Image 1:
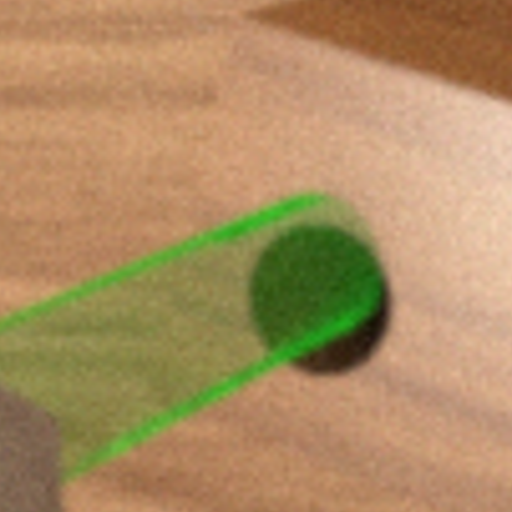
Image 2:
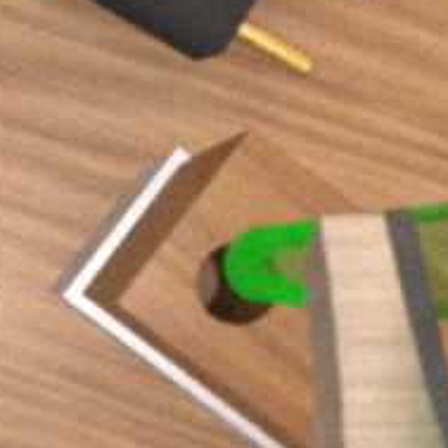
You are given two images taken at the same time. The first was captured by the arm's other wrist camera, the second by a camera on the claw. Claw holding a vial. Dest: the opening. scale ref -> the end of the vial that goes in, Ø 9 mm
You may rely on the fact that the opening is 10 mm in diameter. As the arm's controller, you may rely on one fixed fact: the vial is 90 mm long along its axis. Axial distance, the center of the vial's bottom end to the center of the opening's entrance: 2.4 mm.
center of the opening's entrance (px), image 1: (319, 300)
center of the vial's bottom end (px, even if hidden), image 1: (320, 262)
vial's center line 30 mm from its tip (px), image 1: (108, 364)
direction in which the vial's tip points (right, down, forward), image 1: [0.47, -0.31, 0.82]
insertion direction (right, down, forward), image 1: [0.50, -0.32, 0.80]
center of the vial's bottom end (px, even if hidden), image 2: (261, 263)
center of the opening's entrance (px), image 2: (237, 283)
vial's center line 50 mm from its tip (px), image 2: (423, 261)
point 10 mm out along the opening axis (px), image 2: (255, 285)
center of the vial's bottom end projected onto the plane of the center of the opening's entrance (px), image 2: (257, 263)
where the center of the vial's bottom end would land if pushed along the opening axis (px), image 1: (336, 254)
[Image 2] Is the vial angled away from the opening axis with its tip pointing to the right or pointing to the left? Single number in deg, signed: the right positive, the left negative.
-2
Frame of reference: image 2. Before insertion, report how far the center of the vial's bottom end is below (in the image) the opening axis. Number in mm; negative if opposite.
-2
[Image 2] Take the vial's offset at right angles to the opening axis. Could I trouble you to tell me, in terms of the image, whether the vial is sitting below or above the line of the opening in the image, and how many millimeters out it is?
Above, 2 mm
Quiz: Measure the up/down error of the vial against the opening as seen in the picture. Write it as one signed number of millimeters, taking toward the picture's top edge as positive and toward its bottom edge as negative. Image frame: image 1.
+2 mm
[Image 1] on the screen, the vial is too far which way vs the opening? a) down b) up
b
